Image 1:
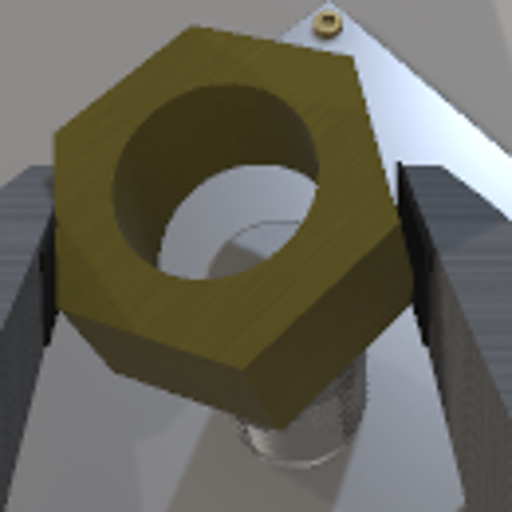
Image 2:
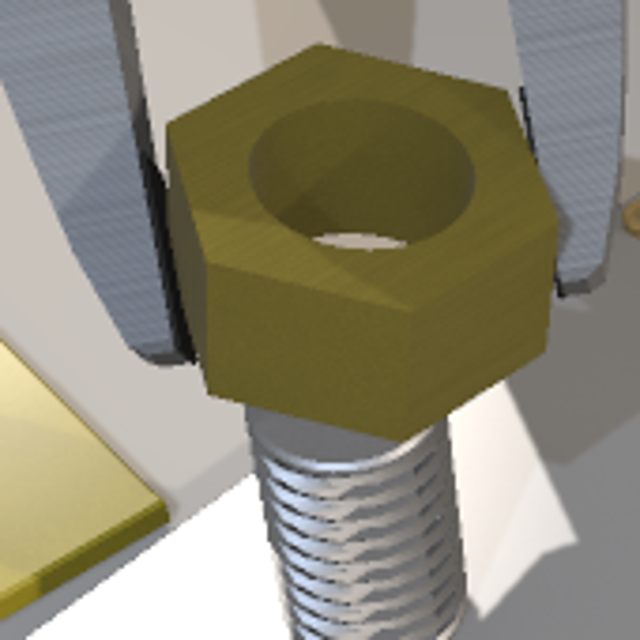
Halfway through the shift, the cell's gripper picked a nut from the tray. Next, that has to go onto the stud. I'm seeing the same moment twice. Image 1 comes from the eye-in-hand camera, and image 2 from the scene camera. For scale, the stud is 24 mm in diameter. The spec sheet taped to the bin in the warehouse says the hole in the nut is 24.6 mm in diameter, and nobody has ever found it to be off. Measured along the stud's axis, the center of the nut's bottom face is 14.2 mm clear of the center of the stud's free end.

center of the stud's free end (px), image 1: (280, 295)
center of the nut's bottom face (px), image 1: (250, 250)
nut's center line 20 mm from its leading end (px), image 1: (214, 176)
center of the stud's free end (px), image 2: (344, 395)
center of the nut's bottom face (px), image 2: (357, 307)
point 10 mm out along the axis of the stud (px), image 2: (335, 335)
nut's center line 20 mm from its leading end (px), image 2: (362, 175)
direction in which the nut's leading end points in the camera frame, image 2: [-0.16, 0.64, 0.75]
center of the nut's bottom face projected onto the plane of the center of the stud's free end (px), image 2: (369, 392)
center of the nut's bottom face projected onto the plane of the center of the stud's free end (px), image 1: (259, 296)
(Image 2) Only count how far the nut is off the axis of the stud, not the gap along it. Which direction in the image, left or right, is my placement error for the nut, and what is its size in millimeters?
Right, 3 mm
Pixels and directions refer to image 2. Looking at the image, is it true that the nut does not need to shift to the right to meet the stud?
Yes
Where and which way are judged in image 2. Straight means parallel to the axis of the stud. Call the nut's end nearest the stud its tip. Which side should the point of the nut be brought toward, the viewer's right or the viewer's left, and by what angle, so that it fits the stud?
The viewer's right, 7.4°
